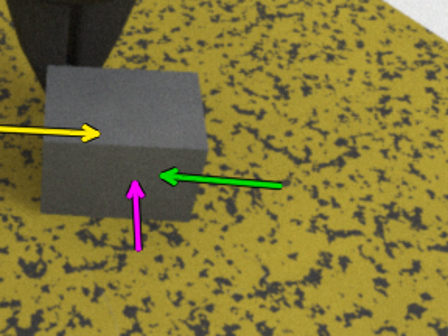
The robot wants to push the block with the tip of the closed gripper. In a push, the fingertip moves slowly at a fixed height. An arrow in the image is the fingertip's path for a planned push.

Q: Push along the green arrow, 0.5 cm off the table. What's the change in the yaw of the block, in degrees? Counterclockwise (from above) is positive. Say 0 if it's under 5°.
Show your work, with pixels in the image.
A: The push goes from (279, 185) to (162, 175).
In the image, it goes mostly left.
The center of mass is at (118, 143). Projected to the push's height, it's at (114, 171).
The push's line passes through the center of mass.
Pushing left, through the center of mass, slides it with almost no turn.
Answer: 0
